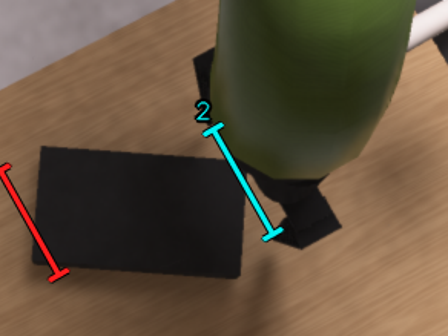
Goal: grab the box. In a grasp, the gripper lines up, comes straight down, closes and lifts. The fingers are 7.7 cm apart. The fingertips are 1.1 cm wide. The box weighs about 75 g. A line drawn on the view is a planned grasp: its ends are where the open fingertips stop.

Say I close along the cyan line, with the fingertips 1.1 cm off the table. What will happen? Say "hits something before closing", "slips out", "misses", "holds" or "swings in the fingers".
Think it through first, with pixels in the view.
Open fingertips: [213, 129] and [272, 234]
Way in: clear.
The fingers overlap it by 2.1 cm from their tips.
They meet a corner or a slope.
That's too steep for friction to hold.
Answer: slips out
